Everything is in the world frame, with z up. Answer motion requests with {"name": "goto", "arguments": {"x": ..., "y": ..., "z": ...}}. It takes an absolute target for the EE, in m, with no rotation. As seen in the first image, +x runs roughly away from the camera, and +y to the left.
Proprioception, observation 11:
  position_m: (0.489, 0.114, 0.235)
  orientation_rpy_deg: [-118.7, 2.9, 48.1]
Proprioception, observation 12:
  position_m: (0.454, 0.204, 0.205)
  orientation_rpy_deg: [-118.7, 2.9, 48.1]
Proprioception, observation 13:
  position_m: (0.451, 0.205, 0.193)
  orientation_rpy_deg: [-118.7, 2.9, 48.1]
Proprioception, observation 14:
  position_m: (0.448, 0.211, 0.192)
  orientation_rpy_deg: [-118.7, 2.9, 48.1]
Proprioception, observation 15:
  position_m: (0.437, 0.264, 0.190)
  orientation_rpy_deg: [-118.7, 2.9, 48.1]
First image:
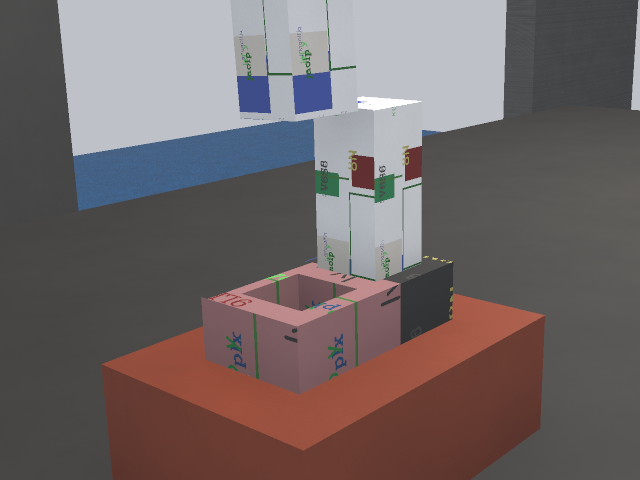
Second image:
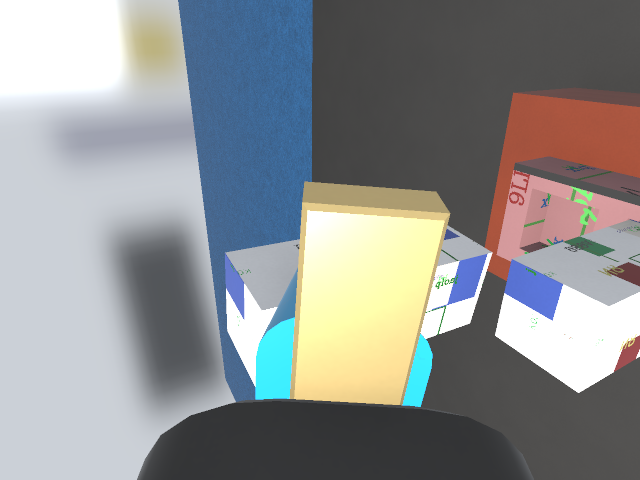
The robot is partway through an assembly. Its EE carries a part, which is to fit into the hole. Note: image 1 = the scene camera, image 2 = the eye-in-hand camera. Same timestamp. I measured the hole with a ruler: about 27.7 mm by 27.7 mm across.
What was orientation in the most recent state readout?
[-118.7, 2.9, 48.1]
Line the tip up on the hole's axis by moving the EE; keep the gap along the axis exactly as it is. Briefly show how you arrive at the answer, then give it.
Now at (0.437, 0.264, 0.190)
Move by (-0.002, 0.002, 0.000)
x: 0.437 - 0.002 = 0.435
y: 0.264 + 0.002 = 0.266
z: 0.190 + 0.000 = 0.190
=> {"name": "goto", "arguments": {"x": 0.435, "y": 0.266, "z": 0.190}}
